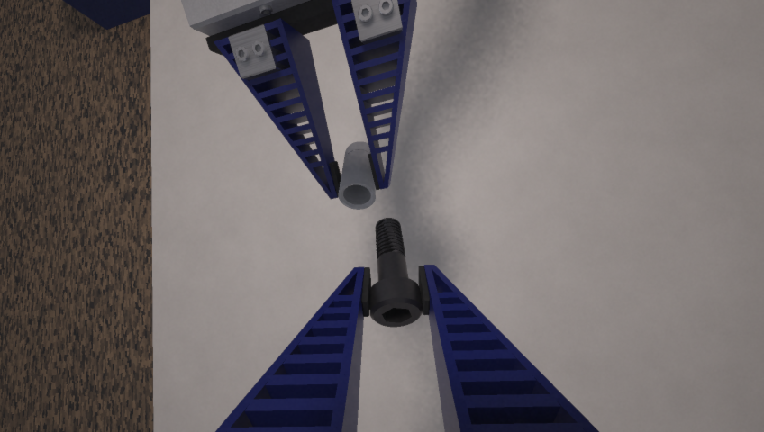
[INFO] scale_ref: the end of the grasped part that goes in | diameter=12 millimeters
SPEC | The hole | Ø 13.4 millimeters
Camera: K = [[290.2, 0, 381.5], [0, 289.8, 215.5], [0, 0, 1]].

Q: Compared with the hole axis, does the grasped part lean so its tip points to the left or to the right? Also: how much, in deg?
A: Left, 3.6°
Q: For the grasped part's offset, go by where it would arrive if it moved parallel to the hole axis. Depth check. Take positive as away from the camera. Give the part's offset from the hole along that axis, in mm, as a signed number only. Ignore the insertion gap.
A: +3
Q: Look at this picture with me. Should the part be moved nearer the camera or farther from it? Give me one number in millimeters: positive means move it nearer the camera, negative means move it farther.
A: +3 mm
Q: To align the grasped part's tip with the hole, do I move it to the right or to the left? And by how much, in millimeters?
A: Left, 15 mm
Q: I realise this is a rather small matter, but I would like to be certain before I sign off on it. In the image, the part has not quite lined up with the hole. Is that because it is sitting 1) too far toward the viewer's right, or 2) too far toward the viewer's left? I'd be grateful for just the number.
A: 1
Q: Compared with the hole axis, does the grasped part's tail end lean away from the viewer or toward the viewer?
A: Toward
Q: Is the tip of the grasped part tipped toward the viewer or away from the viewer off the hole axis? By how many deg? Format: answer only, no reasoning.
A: Away, 6.2°
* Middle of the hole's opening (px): (356, 196)
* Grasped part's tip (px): (387, 226)
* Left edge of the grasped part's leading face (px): (375, 226)
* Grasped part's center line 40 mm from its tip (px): (395, 305)
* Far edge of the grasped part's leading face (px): (387, 235)
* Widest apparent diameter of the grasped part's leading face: 25 px
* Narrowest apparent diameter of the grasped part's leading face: 18 px
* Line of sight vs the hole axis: 44.5°
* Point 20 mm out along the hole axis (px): (353, 229)
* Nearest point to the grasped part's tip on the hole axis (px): (354, 220)
